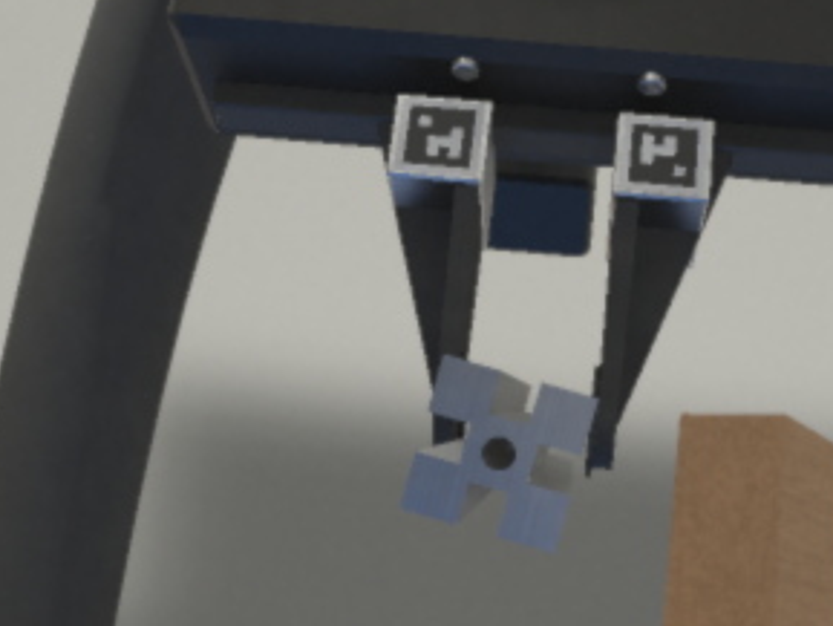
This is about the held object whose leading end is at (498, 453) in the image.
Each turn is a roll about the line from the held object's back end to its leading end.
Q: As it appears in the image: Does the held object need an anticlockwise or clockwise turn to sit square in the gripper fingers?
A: anticlockwise

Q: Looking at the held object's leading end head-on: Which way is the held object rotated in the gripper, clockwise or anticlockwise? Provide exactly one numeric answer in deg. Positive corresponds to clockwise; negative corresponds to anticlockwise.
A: 11

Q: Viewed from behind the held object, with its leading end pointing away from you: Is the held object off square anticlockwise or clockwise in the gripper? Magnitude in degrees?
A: anticlockwise, 11°
